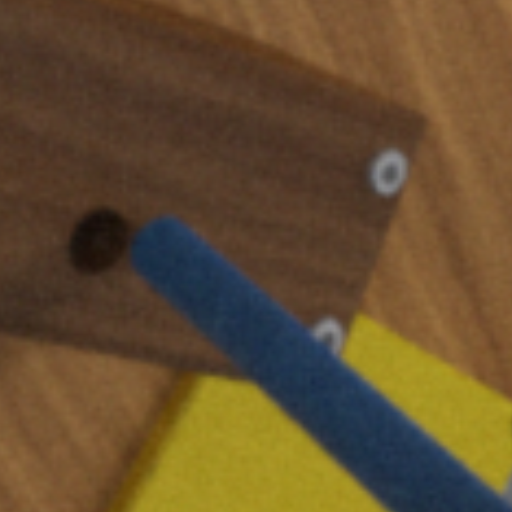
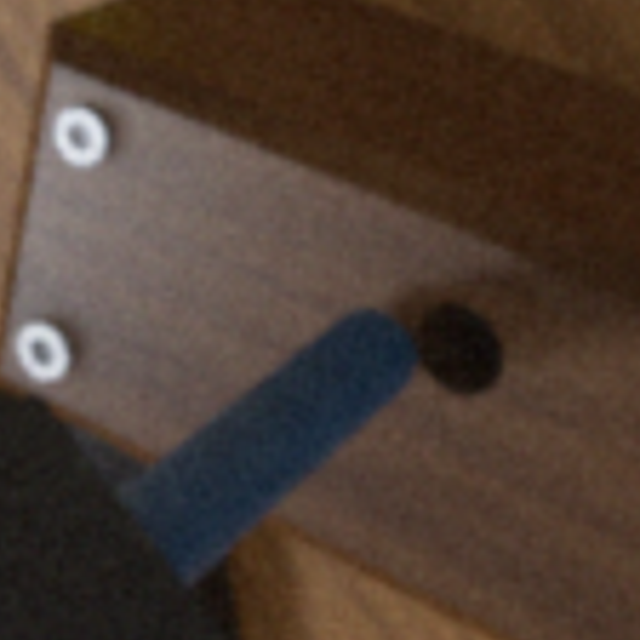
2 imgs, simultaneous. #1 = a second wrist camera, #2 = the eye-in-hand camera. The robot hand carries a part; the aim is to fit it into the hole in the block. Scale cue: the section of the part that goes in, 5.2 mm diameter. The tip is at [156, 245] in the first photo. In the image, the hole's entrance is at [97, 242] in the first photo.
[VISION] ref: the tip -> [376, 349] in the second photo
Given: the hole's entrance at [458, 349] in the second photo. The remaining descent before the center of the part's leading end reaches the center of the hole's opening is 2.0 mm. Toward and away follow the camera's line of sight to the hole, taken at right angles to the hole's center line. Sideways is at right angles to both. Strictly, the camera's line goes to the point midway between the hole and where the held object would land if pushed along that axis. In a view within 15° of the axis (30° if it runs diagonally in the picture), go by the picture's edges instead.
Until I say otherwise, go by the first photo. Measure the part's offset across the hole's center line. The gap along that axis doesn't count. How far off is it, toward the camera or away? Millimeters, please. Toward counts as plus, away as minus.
-4 mm
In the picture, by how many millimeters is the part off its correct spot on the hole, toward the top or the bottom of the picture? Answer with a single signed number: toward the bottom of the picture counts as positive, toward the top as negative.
-2 mm
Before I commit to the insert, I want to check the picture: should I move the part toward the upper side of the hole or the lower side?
Move it toward the lower side in the picture.
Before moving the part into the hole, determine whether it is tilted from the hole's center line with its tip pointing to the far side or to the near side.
far side
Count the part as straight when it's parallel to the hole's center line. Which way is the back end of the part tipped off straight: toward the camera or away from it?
The back end is tipped toward the camera.
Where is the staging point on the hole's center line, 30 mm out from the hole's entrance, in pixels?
[339, 403]
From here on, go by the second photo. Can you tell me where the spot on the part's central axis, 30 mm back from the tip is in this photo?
[183, 513]
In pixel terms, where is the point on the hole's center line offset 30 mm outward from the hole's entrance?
[205, 518]
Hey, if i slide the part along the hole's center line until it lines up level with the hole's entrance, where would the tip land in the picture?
[390, 340]
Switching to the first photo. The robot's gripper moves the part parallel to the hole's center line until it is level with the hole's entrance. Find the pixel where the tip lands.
[143, 236]
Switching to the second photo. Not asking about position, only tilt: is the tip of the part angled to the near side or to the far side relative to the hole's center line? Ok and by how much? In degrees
far side, 7.2°
